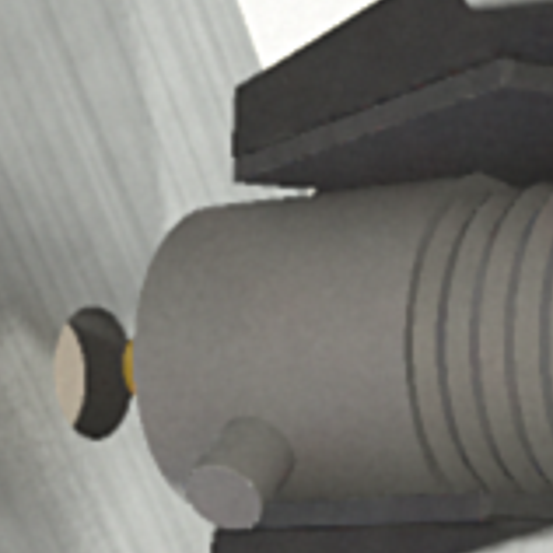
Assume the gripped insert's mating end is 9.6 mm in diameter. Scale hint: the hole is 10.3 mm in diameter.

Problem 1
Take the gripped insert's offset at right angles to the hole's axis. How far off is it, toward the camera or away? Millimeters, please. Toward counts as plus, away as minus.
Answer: -1.7 mm
